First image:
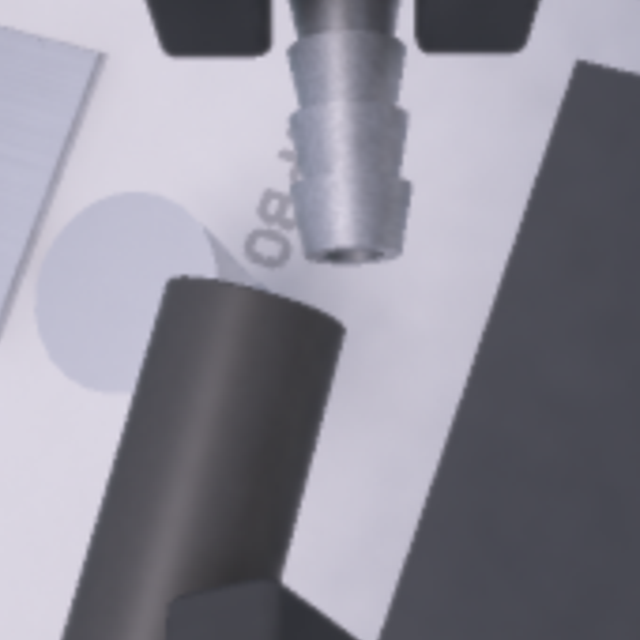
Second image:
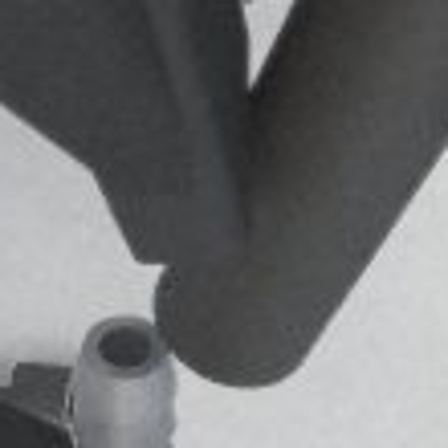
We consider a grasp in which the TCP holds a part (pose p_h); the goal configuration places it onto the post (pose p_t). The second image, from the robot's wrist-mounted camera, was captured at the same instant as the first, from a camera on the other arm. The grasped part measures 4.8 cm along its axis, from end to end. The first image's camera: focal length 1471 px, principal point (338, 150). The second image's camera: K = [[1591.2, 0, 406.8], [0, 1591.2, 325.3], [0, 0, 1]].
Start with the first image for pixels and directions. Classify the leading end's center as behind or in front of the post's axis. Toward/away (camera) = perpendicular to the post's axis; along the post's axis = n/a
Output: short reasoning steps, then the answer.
The first image: leading end at (257, 303), post at (353, 255)
The second image: leading end at (233, 317), post at (125, 346)
Let g be the gap along the axis, d the offset away from the first image's camera, and s the offset to the right in the first image
s ≈ -7.1 mm
In the first image it looks 3.3 mm out along the axis: 0.98 g + 0.19 d + 0.01 s = 3.3
In the second image it looks 2.4 mm out along the axis: 0.64 g + 0.67 d + 0.39 s = 2.4
Solving: g = 2.4 mm, d = 5.4 mm
Answer: behind

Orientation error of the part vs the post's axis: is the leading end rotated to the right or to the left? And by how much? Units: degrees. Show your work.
Leading end at (257, 303)
10 mm back along its center line: (221, 434)
If it were straight, that would be at (259, 438)
The difference has a component of 38.2 px to the left
At about 13.67 px/mm, that's 38.2 / 13.67 = 2.8 mm
Its back end leans asin(2.8 / 10) = 16° that way, so its leading end points to the right
Answer: right, 16 deg

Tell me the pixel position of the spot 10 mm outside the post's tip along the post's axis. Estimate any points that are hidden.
(357, 396)

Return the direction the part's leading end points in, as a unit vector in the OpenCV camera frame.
[0.25, -0.93, 0.26]

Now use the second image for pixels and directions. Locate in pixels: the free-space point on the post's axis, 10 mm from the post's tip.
(125, 266)

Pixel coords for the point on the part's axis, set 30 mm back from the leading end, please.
(361, 94)

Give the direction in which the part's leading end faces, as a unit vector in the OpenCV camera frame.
[-0.38, 0.51, 0.77]

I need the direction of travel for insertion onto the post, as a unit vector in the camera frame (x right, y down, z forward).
[-0.13, 0.65, 0.75]

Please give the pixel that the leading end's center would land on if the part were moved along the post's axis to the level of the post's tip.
(231, 335)

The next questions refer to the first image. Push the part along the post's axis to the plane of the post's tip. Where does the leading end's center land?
(256, 272)

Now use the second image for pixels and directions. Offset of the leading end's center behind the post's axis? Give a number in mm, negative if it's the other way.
+1.7

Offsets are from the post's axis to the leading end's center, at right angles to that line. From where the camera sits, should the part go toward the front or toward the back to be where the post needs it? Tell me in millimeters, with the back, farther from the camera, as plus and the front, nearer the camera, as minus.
-1.7 mm

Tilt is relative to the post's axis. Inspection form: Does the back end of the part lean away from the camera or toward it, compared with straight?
The back end leans 8° toward the camera.

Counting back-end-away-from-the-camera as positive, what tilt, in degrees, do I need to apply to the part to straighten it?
8 degrees
